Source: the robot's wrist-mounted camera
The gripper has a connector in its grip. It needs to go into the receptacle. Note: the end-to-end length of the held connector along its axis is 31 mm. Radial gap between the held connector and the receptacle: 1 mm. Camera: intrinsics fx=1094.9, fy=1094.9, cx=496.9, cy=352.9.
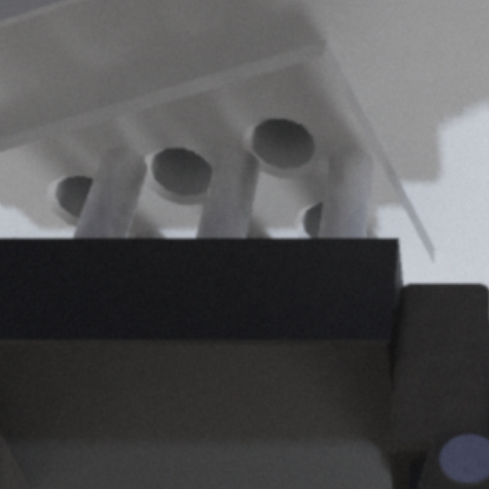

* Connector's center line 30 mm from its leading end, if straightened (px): (200, 427)
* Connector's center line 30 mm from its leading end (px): (200, 427)
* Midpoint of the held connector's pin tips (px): (248, 208)
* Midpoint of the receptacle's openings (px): (209, 216)

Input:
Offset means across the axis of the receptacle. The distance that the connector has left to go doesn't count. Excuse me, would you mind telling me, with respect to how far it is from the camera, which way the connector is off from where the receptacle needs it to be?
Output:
Too near the camera

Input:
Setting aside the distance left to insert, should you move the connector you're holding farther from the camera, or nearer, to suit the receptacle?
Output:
Farther
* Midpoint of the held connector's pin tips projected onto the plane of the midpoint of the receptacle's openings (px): (248, 207)

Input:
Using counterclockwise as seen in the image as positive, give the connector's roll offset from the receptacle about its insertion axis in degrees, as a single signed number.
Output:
-18
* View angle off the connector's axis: 43°
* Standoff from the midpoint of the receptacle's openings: 0.2 mm

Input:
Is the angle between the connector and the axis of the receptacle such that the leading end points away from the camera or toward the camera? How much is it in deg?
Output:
0°

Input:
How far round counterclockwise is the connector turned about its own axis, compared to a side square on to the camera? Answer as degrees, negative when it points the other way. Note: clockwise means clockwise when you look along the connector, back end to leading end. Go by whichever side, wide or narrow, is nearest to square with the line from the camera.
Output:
19
